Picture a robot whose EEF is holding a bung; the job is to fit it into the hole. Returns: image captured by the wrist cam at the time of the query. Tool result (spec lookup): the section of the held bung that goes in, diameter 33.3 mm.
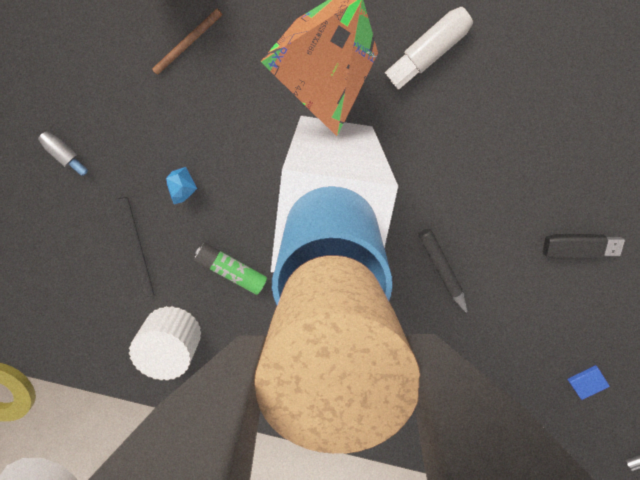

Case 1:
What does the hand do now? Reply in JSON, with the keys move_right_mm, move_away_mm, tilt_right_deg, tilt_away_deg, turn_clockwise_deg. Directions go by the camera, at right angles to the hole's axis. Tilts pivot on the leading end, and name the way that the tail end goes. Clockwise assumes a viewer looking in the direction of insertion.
{"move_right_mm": -0.1, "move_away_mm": 0.1, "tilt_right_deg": -1, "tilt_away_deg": 5, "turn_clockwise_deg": 0}
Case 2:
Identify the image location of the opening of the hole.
(331, 287)
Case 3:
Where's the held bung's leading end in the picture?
(332, 303)
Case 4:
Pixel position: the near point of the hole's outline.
(331, 237)
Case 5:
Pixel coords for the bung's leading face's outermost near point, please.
(332, 255)
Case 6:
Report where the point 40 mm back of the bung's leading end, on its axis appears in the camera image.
(337, 387)
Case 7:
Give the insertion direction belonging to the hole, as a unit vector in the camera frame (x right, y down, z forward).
[0.02, -0.41, 0.91]
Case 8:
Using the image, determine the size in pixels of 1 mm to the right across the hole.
3.2
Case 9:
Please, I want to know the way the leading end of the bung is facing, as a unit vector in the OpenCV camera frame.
[0.00, -0.32, 0.95]
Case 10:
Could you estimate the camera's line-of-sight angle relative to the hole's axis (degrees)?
30.1°
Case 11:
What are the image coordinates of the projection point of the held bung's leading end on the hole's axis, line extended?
(331, 303)
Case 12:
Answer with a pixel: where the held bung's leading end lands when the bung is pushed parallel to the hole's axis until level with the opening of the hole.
(332, 286)
